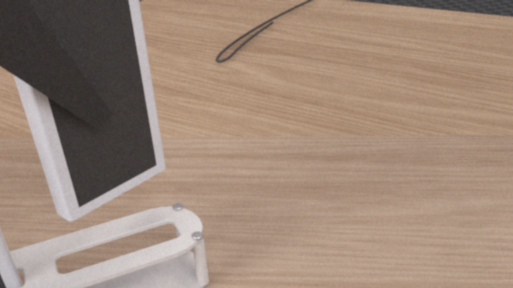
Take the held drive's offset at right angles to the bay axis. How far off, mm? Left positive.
-3 mm
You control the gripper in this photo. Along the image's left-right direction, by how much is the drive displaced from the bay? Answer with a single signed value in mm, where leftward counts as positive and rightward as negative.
-3 mm
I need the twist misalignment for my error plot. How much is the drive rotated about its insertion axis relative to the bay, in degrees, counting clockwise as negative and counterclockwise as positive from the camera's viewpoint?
23°
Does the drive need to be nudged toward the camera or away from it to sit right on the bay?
Toward it
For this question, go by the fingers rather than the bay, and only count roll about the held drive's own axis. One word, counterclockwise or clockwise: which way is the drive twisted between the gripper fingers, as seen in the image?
counterclockwise
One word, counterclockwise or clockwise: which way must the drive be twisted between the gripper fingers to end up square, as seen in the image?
clockwise
